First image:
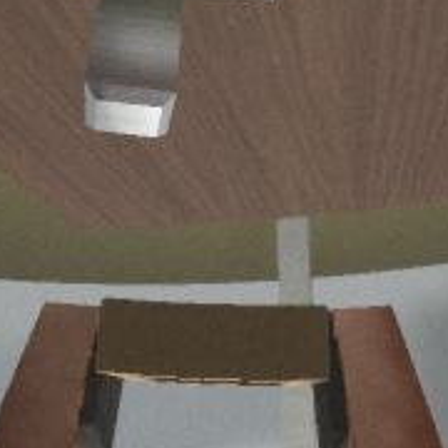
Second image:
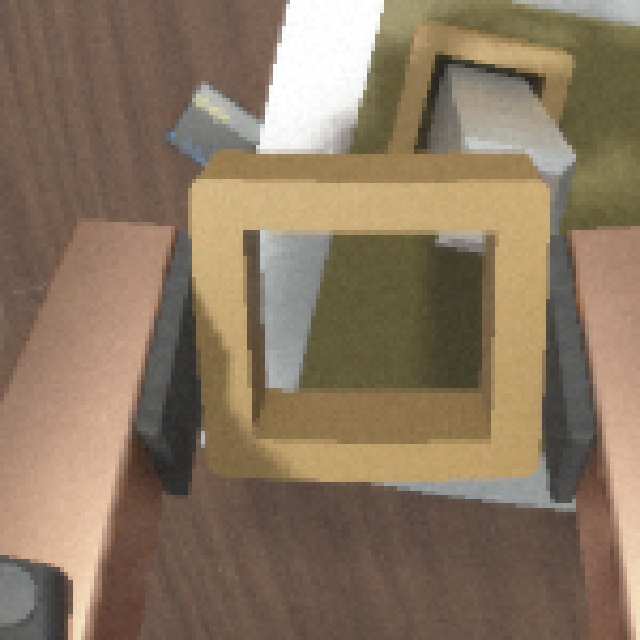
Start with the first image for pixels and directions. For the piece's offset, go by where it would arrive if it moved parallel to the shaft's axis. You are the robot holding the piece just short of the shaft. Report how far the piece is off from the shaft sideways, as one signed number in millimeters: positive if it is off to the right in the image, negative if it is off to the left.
+16 mm
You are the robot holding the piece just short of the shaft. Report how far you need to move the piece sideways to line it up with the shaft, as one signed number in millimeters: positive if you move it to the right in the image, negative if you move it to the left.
-16 mm
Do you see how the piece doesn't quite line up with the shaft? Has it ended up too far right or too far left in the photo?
It's ended up too far right.
